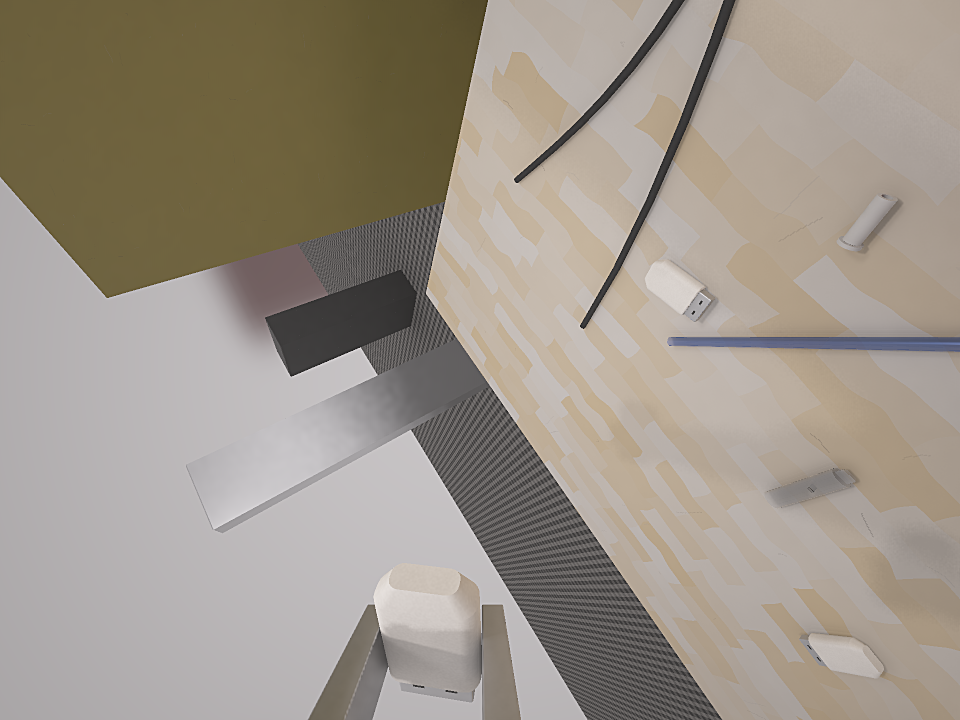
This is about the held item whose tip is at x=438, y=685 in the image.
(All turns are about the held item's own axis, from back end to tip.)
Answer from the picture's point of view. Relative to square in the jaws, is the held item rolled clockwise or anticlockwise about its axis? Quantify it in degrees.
Clockwise, 9 degrees
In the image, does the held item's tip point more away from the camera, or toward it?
Away
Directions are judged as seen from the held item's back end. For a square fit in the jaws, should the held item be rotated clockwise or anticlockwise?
Anticlockwise
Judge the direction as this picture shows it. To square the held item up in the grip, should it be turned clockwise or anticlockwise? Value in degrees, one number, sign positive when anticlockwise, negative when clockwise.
+9
